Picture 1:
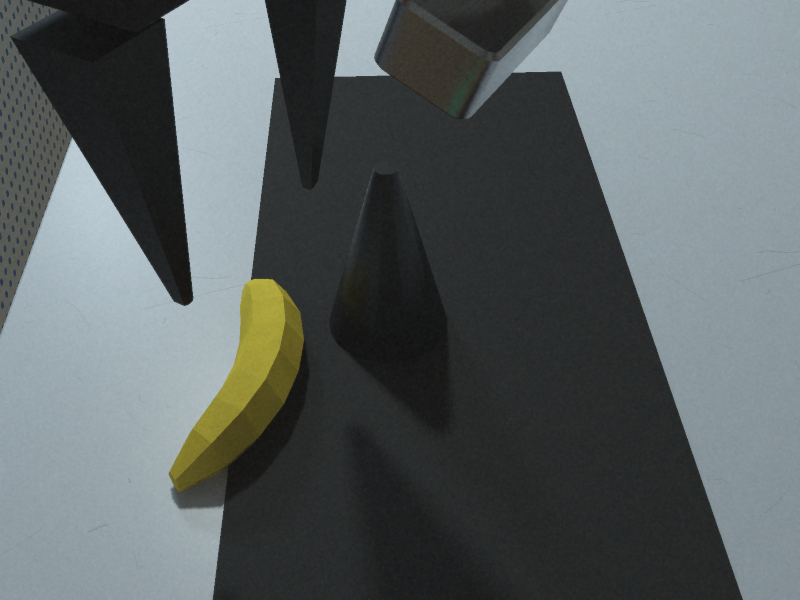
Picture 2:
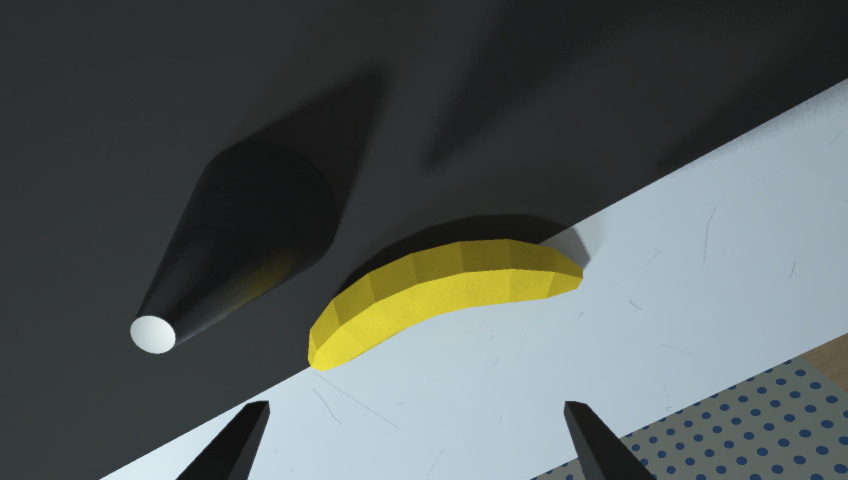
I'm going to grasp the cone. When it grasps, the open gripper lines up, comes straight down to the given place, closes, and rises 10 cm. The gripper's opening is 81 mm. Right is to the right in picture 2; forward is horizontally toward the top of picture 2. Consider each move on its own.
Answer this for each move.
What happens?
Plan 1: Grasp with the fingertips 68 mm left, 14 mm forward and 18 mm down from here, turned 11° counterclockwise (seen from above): A finger catches its edge, and pushes it aside.
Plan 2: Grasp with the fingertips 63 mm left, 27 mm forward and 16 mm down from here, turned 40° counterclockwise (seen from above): It's held firmly, and lifts cleanly.
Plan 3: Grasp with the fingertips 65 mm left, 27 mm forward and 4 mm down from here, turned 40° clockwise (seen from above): It's held firmly, and lifts cleanly.
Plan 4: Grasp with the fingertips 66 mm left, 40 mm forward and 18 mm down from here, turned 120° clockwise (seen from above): It slips out as the fingers close.
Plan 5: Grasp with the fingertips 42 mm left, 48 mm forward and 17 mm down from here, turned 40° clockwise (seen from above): The fingers miss it, and close on air.
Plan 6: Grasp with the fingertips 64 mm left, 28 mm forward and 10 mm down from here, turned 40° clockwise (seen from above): It's held firmly, and lifts cleanly.
